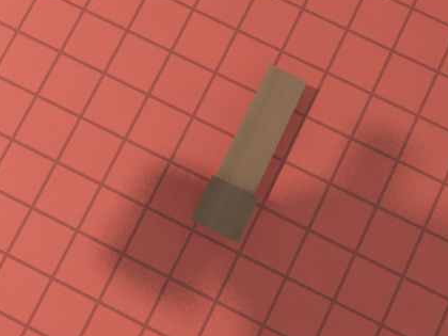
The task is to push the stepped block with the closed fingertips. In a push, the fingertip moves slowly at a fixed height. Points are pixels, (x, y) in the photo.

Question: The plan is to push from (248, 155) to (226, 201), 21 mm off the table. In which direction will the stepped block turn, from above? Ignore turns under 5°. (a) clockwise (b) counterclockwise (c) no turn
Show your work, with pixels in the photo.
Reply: In the photo, it goes mostly down.
The center of mass is at (240, 173).
The push's line passes through the center of mass.
Pushing down, through the center of mass, slides it with almost no turn.
Answer: c
